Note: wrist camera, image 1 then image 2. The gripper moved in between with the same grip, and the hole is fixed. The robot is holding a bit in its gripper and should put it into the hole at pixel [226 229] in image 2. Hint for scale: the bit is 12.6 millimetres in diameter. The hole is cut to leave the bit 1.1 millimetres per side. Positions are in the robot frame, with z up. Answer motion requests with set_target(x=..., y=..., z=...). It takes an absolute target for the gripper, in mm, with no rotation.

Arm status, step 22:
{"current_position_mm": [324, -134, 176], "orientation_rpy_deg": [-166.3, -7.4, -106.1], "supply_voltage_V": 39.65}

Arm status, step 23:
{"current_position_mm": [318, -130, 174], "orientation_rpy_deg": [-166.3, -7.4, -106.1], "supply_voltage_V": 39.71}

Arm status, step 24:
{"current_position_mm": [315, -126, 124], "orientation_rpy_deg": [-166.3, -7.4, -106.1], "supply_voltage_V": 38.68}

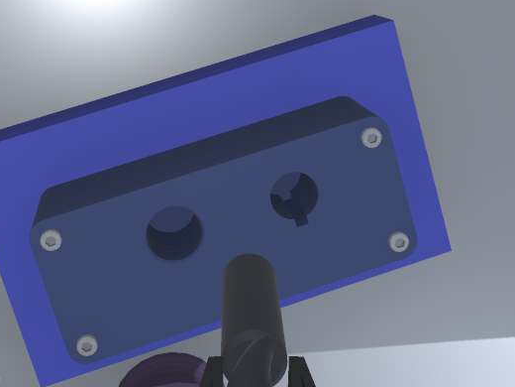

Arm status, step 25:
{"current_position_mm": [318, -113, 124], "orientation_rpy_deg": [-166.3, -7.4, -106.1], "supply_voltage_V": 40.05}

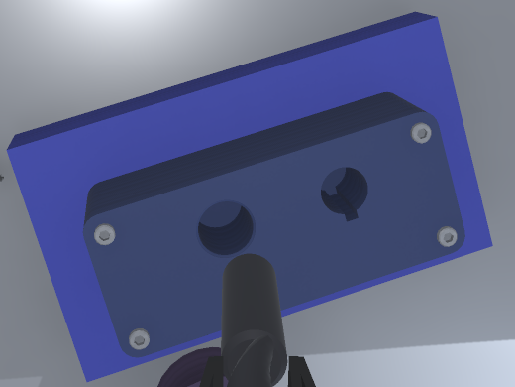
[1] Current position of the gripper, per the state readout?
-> [318, -113, 124]
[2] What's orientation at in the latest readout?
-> [-166.3, -7.4, -106.1]
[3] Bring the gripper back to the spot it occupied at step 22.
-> set_target(x=324, y=-134, z=176)
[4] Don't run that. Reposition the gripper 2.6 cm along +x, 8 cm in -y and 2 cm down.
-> set_target(x=344, y=-193, z=104)
